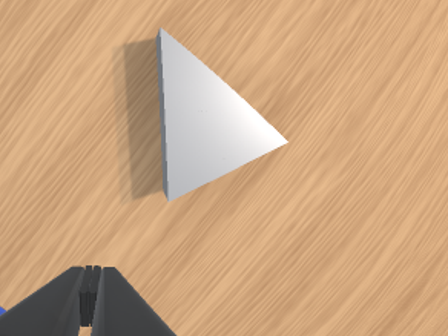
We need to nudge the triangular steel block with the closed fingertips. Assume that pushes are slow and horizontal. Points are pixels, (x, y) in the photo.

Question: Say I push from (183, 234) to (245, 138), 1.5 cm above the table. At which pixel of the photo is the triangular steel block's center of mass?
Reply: (202, 122)

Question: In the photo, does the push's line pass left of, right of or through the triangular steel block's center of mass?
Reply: Right of it

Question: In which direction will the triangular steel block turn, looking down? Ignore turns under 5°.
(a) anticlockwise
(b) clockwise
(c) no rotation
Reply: a
